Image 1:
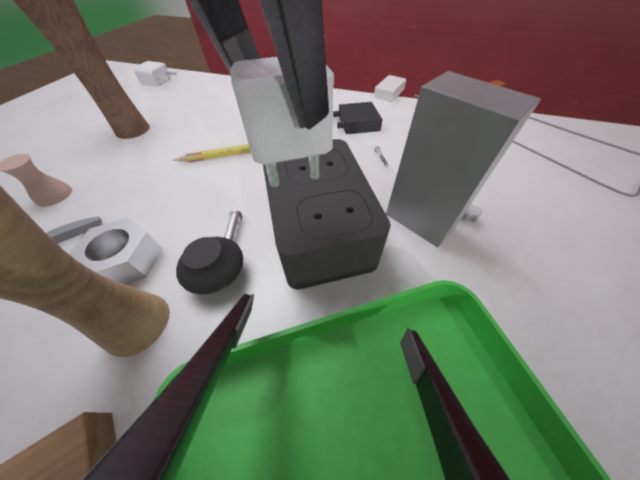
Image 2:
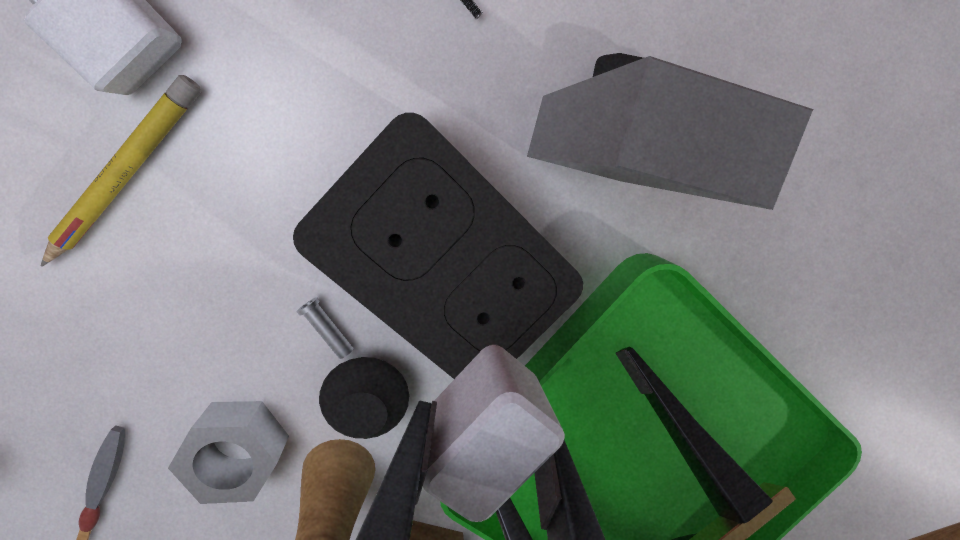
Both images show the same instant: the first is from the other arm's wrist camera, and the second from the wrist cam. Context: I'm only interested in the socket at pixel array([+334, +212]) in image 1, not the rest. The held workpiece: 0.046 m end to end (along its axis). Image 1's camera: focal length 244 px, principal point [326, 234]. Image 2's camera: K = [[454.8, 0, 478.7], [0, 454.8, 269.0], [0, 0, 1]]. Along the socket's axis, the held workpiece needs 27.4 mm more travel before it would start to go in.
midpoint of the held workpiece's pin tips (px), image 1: [295, 180]
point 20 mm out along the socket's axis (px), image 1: [334, 185]
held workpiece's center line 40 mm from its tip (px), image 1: [282, 86]
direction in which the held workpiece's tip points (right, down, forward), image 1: [0.01, 0.63, 0.78]
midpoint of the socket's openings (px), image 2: [501, 301]
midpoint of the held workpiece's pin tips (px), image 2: [473, 370]
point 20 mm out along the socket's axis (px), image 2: [511, 321]
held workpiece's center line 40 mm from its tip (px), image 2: [490, 446]
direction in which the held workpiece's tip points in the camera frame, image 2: [-0.11, -0.24, 0.96]
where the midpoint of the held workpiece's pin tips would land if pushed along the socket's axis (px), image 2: [465, 336]
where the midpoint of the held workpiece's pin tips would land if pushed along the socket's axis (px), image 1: [300, 218]

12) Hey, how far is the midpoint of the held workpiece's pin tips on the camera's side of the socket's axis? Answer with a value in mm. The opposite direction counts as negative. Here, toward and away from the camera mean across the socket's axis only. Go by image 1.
3.3

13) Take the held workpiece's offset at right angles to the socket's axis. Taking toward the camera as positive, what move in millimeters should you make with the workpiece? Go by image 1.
-3.3 mm

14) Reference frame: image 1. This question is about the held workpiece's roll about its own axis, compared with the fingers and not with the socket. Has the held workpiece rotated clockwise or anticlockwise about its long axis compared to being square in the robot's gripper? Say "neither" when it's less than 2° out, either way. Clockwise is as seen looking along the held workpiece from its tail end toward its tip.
clockwise

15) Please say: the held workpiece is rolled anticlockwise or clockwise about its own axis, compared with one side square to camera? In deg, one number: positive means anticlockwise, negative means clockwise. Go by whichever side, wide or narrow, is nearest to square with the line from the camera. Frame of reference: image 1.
7

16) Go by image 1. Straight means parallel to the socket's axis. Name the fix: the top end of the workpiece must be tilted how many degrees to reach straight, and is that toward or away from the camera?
2 degrees toward the camera

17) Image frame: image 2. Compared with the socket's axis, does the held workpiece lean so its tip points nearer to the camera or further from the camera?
further

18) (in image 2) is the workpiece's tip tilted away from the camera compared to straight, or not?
yes
